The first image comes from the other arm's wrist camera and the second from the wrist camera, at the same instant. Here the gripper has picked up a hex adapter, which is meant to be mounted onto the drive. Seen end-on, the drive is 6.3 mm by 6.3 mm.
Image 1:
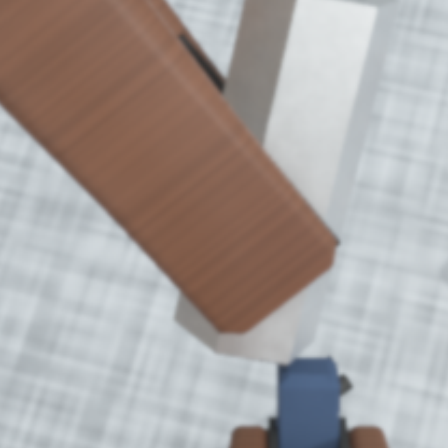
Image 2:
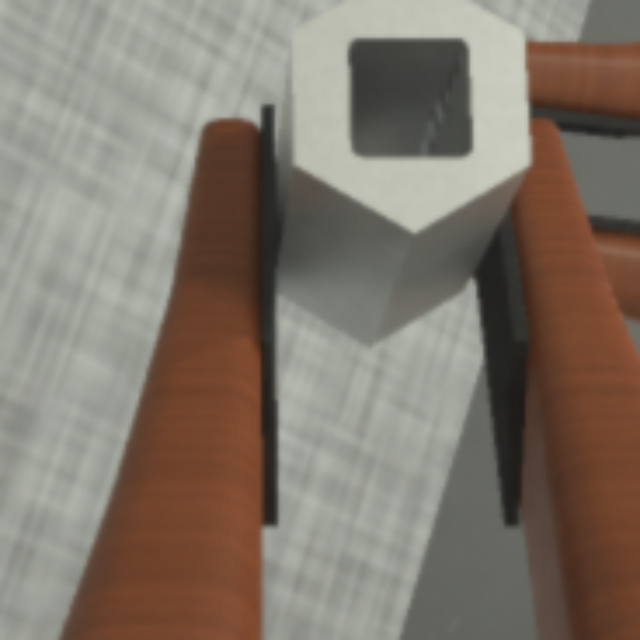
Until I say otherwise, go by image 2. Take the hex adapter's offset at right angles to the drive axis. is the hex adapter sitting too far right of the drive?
no
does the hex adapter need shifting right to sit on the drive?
yes
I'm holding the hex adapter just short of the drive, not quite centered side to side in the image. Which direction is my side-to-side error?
Leftward.
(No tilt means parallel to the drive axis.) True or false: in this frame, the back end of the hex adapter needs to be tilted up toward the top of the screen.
False
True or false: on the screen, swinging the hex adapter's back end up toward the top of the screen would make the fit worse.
True
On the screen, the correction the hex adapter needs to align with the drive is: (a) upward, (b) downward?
(a) upward
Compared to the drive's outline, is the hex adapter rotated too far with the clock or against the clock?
against
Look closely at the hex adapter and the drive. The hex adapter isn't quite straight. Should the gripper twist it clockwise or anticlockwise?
clockwise
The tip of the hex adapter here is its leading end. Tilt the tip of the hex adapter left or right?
Right
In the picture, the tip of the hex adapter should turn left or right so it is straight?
right
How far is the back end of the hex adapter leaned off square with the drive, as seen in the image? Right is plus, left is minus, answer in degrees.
1.9°
